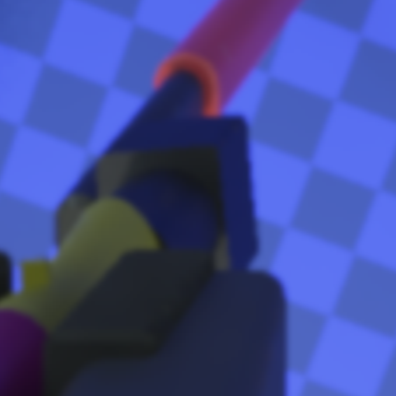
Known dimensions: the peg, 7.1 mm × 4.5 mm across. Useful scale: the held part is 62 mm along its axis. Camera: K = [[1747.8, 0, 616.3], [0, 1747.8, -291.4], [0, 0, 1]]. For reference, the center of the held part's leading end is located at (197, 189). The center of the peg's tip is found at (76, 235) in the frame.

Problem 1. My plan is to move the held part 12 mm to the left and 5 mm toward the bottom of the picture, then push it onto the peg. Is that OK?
No. Tilt the held part's rear end 8 deg toward the bottom of the picture, pivoting on its leading end. Turn it 5 deg clockwise, as seen from its rear end. Then make that move, and slide it straight on.
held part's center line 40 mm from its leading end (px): (50, 356)
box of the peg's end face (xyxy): [59, 206, 92, 264]
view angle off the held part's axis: 20 deg
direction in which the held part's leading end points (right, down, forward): [0.00, 0.00, 1.00]
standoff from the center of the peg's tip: 1 mm
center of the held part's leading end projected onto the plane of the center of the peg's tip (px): (201, 182)
